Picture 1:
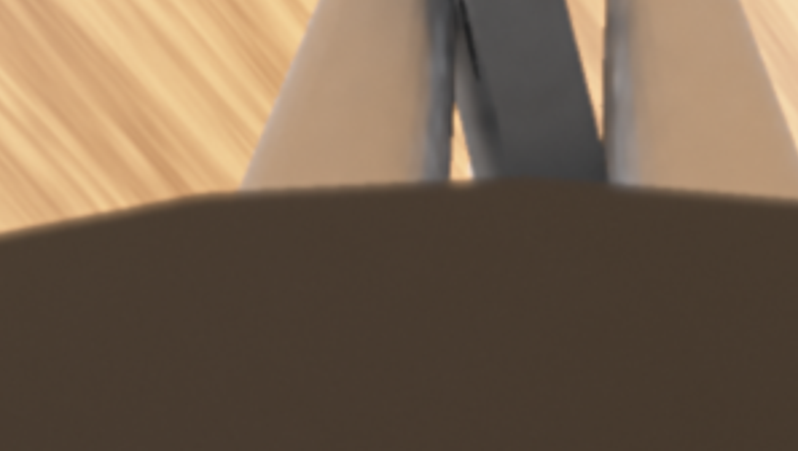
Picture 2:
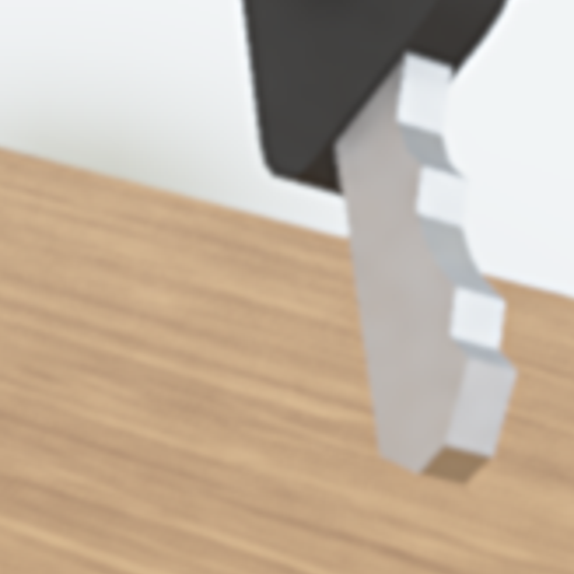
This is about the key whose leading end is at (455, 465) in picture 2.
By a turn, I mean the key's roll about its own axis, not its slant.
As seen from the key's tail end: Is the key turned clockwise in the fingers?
No

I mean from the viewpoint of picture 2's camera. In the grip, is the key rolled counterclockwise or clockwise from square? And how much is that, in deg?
14 degrees clockwise

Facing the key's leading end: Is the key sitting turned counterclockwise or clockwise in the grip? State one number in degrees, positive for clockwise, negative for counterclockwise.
+14

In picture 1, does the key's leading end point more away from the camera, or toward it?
Away

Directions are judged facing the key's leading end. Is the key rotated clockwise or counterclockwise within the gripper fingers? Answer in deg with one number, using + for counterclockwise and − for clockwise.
-14
